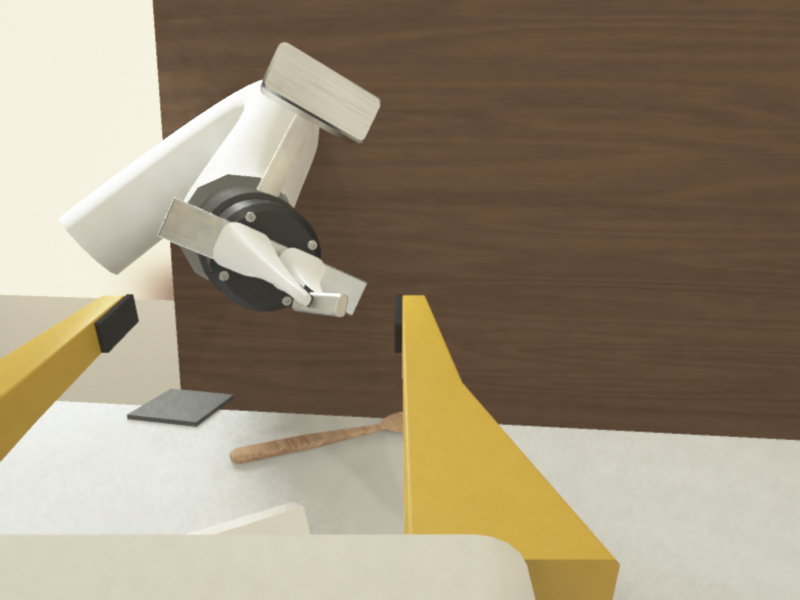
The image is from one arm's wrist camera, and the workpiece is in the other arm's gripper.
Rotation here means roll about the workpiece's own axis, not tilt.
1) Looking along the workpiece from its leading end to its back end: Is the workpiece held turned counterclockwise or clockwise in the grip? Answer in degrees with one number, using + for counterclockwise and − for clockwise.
9
